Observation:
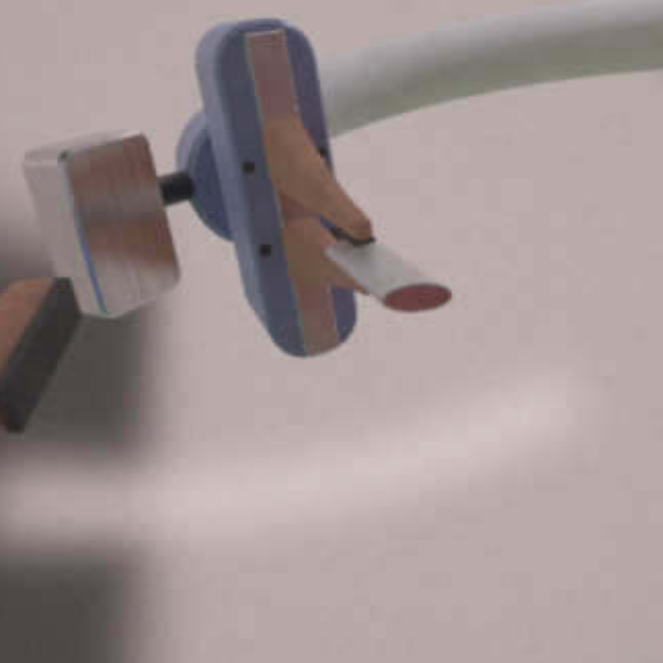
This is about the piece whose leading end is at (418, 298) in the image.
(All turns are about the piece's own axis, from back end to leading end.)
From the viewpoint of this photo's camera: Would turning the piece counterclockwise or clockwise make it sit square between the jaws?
counterclockwise
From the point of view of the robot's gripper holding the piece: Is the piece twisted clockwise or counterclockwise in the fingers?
counterclockwise
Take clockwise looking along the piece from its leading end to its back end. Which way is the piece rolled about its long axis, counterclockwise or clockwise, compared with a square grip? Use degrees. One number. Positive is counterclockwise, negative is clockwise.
-11
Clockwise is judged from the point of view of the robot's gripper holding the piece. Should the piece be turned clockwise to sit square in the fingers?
yes
